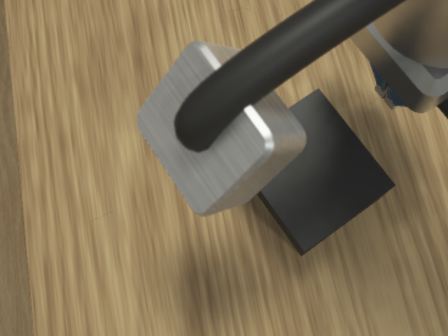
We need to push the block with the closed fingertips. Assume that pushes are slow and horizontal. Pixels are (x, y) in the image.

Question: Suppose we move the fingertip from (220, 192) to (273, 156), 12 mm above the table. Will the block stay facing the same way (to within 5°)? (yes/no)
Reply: no
